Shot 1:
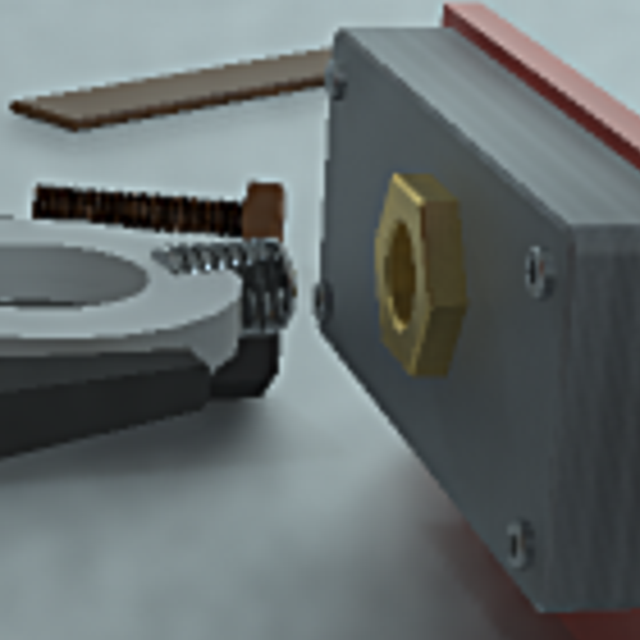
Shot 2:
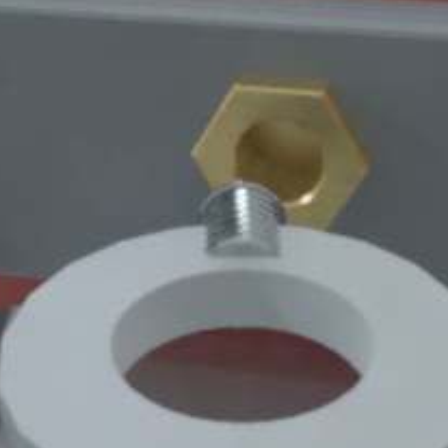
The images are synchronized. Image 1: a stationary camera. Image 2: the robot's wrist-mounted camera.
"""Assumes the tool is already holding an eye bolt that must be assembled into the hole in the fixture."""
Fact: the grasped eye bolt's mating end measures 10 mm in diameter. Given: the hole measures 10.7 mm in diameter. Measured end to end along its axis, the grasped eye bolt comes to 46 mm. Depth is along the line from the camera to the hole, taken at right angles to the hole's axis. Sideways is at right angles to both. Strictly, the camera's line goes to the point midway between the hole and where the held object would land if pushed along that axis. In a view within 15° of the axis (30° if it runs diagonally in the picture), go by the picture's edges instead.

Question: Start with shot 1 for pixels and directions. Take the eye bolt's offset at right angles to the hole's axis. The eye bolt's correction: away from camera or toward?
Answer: Toward the camera.
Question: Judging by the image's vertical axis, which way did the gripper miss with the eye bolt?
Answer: Down
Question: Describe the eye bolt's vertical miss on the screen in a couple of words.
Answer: Too far down
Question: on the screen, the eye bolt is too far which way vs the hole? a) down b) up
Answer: a
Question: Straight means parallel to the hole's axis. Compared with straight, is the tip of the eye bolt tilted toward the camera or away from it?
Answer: The tip is tilted 11° away from the camera.
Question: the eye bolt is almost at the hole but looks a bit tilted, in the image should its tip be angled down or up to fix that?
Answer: its tip should be angled down.
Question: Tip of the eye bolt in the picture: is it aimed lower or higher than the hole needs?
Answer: higher
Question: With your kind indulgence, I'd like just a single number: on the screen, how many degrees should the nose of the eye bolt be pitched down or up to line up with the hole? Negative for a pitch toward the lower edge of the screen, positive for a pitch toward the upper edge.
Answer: -3°
